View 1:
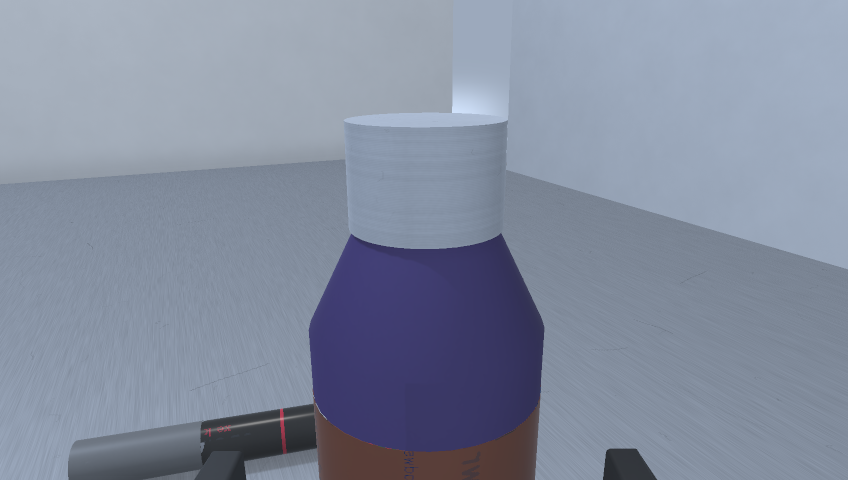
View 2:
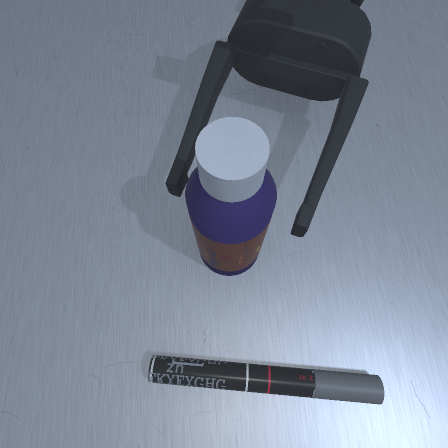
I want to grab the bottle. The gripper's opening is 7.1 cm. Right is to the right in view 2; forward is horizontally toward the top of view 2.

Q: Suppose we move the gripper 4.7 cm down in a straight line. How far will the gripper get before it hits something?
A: About 2.8 cm
